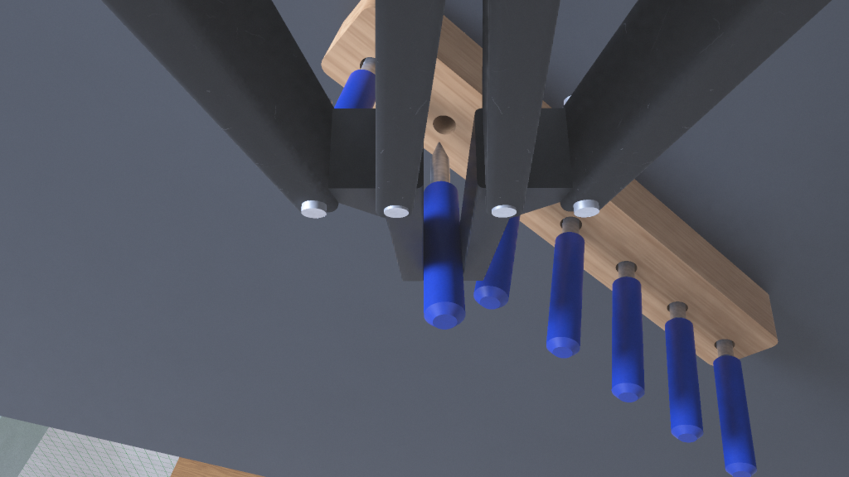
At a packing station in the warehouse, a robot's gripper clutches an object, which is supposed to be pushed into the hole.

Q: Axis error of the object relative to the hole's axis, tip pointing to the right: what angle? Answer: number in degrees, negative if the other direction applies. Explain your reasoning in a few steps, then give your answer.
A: Tip at [439, 143]
50 mm back along its center line: [443, 265]
If it were straight, that would be at [403, 266]
The difference has a component of 37.4 px to the right
At about 4.01 px/mm, that's 37.4 / 4.01 = 9.3 mm
Its tail end leans asin(9.3 / 50) = 11° that way, so its tip points to the left
Answer: -11
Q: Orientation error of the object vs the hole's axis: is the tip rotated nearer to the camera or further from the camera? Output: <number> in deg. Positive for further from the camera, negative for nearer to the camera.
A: 4
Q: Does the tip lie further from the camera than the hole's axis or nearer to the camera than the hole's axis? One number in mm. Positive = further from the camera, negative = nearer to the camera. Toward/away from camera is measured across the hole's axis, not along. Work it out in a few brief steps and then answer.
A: Tip at [439, 143], hole at [444, 125]
Gap along the axis ≈ 9.9 mm
Pushed straight in, it lands at [444, 123]
Its miss has a component of 1.6 px nearer to the camera
Scale that way ≈ 2.57 px/mm
Offset = 1.6 / 2.57 = 0.6 mm
Answer: -0.6
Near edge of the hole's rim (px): [447, 115]
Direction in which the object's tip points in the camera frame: [0.00, -0.71, 0.71]
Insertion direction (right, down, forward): [0.19, -0.71, 0.67]
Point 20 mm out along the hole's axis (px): [432, 166]
